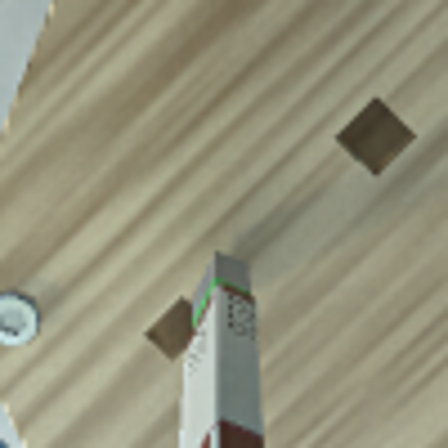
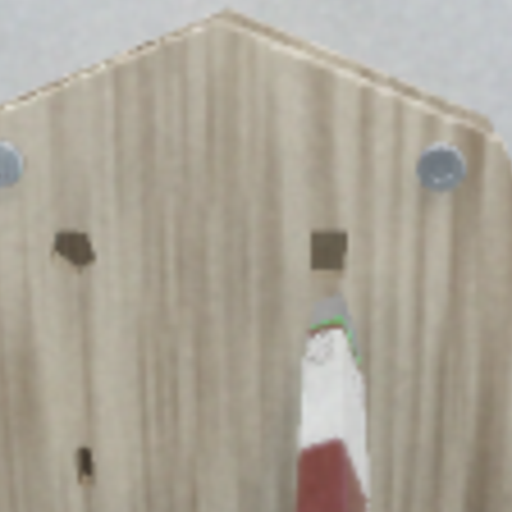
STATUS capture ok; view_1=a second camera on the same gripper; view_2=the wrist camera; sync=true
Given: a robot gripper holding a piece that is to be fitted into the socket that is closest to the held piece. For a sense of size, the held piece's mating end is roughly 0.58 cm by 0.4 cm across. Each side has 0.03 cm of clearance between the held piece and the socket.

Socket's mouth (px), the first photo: [177, 328]
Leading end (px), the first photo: [221, 279]
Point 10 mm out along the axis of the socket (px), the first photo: [175, 361]
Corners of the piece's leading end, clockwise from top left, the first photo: [216, 249], [248, 263], [226, 308], [194, 294]
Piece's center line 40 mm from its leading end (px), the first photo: [220, 427]
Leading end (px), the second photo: [335, 317]
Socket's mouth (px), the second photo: [328, 255]
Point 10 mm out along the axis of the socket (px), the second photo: [327, 278]
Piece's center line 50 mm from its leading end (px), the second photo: [334, 488]
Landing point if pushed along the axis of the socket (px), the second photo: [335, 314]
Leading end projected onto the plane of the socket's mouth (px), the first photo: [221, 275]

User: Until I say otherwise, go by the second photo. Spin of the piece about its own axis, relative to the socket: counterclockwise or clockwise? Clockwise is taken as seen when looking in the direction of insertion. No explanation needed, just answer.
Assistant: Counterclockwise

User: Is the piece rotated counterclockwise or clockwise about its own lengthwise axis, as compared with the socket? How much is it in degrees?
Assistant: Counterclockwise, 20 degrees

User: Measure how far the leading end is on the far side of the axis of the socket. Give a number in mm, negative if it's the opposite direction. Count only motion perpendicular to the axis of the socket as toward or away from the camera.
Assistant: 7.9

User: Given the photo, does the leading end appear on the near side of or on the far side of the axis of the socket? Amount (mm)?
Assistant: Far side, 7.9 mm
